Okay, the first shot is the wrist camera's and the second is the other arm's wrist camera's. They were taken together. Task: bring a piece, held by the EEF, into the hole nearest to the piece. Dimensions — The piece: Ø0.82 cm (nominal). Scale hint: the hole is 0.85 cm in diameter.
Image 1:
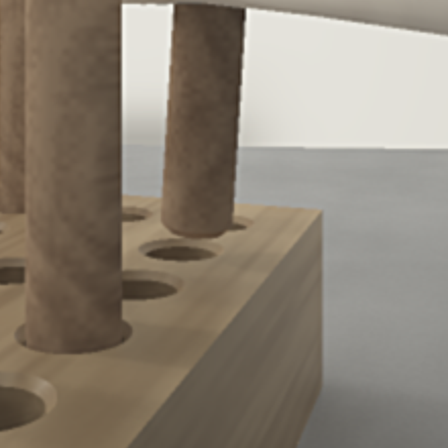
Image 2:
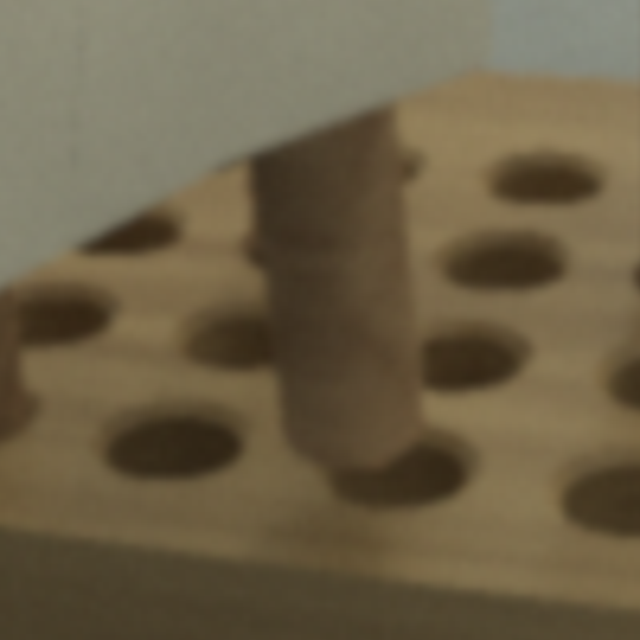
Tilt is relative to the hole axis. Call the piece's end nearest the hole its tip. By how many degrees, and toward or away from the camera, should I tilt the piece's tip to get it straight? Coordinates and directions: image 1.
3.2 degrees, toward the camera.
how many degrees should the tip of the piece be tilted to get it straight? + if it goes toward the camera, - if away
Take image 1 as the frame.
+3.2°
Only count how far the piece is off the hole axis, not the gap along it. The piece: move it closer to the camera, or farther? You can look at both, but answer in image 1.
Farther
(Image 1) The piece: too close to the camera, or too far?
Too close
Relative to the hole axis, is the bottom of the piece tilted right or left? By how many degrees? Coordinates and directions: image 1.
3.4° left
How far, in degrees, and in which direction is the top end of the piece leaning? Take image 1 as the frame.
3.4° to the right
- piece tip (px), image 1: (196, 230)
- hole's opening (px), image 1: (181, 249)
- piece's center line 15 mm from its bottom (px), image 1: (204, 99)
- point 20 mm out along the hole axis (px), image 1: (181, 76)
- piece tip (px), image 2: (355, 441)
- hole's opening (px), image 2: (397, 465)
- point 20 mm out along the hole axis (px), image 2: (387, 153)
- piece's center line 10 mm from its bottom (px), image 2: (339, 292)
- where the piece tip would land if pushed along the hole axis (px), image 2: (356, 482)
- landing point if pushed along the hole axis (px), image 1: (196, 255)
